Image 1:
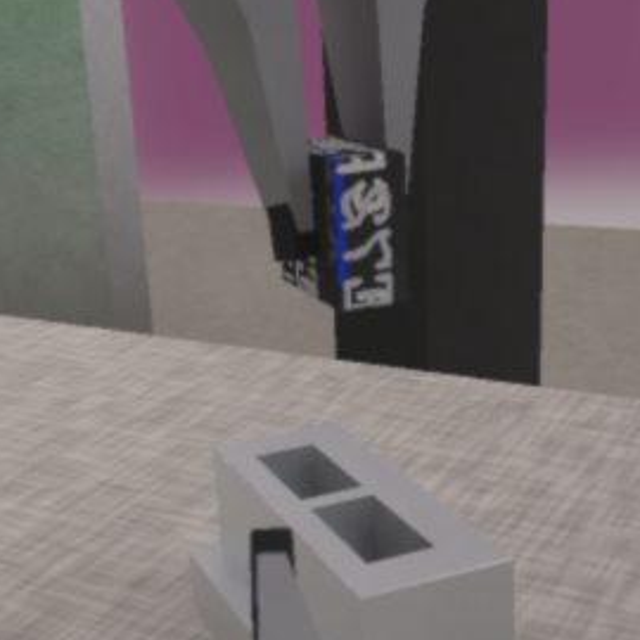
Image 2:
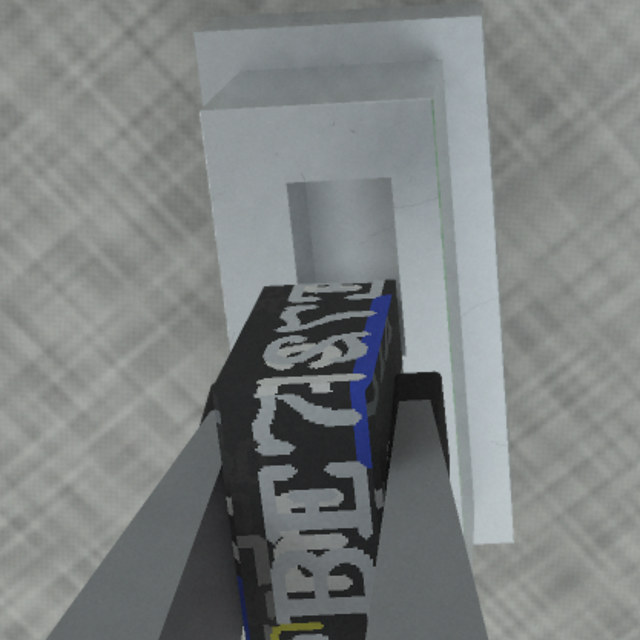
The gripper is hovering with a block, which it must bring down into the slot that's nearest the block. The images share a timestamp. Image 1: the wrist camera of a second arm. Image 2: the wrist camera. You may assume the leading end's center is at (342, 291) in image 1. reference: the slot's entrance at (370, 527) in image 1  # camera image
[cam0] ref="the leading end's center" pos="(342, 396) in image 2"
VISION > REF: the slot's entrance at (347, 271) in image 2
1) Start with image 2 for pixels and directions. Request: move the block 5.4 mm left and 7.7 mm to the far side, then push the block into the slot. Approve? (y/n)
Yes. It's already straight, so go ahead.
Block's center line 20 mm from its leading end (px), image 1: (339, 213)
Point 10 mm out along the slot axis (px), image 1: (369, 495)
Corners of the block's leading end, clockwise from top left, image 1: (286, 281), (344, 272), (404, 301), (341, 312)
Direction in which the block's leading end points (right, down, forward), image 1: [0.07, 0.93, 0.35]
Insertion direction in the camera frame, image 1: [0.07, 0.93, 0.35]
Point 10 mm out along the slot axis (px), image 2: (341, 288)
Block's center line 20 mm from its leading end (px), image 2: (324, 460)
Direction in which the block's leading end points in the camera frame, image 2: [0.00, -0.30, 0.95]
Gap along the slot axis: 71.3 mm
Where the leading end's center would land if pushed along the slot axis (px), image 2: (384, 244)
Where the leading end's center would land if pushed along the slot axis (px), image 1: (353, 540)
